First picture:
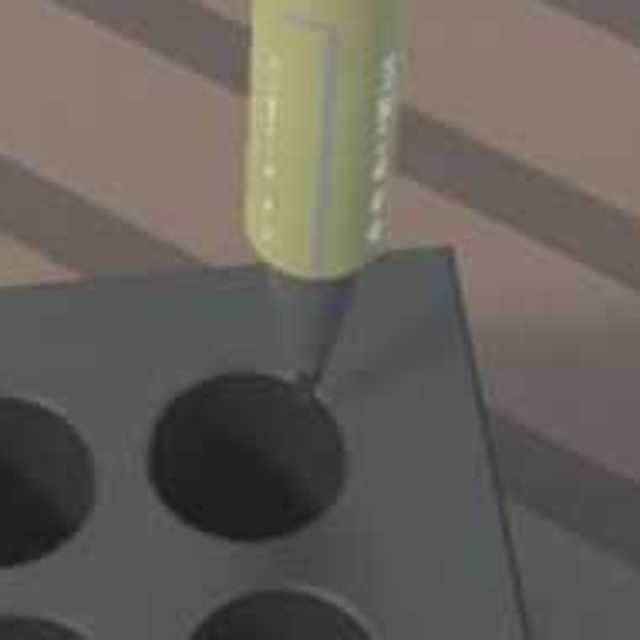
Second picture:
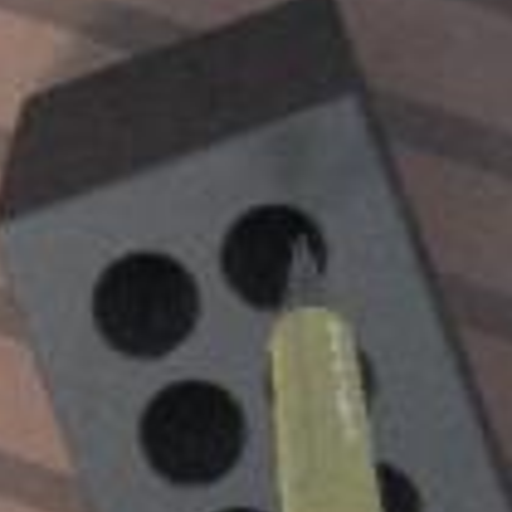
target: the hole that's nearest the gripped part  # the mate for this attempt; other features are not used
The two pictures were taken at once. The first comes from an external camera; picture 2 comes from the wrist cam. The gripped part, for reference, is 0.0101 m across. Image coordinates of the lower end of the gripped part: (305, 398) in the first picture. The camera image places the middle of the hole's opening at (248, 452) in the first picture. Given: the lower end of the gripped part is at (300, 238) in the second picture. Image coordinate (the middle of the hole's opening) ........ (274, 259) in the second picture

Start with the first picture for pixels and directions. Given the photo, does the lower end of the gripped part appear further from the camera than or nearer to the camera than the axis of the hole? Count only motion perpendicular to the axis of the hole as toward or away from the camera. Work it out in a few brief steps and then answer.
The first picture: leading end at (305, 398), hole at (248, 452)
The second picture: leading end at (300, 238), hole at (274, 259)
Let g be the gap along the axis, d the offset away from the first picture's camera, and s the offset to the right in the first picture
s ≈ 4.2 mm
In the first picture it looks 4.2 mm out along the axis: 0.53 g + 0.85 d - 0.01 s = 4.2
In the second picture it looks -2.2 mm out along the axis: 0.5 g - 0.86 d - 0.08 s = -2.2
Solving: g = 2.3 mm, d = 3.5 mm
Answer: further
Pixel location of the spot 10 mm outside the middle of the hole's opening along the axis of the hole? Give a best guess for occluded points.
(251, 380)
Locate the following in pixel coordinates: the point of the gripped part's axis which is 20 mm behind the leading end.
(315, 247)
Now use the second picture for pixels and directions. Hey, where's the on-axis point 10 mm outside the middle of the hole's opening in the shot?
(278, 302)
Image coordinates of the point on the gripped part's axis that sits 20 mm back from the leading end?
(311, 330)
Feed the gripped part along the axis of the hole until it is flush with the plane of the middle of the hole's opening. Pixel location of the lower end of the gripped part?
(299, 229)
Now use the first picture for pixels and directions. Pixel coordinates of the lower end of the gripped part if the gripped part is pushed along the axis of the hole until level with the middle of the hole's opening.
(304, 416)
